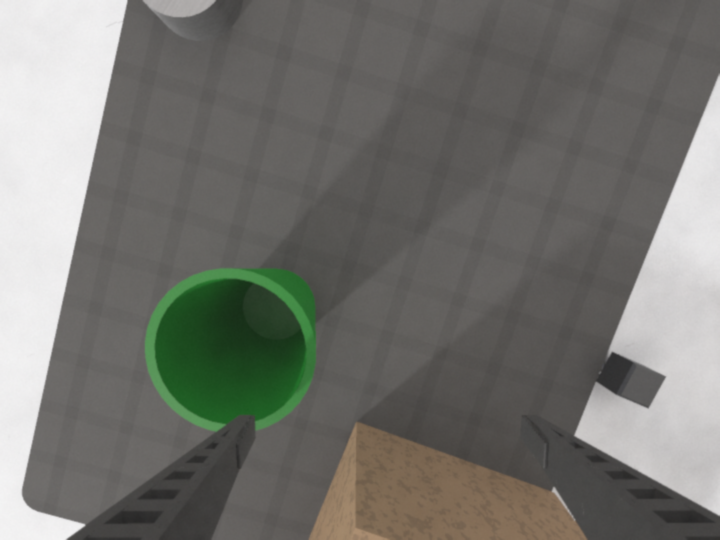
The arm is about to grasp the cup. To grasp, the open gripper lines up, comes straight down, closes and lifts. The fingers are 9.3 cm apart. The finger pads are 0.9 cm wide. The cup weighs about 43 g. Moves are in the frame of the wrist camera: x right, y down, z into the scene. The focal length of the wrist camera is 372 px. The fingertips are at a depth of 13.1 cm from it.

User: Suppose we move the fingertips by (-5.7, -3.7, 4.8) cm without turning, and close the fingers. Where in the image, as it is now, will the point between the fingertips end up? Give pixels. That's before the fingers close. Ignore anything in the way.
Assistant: (262, 308)

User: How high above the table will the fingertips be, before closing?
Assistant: 3.4 cm

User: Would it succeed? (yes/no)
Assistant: yes
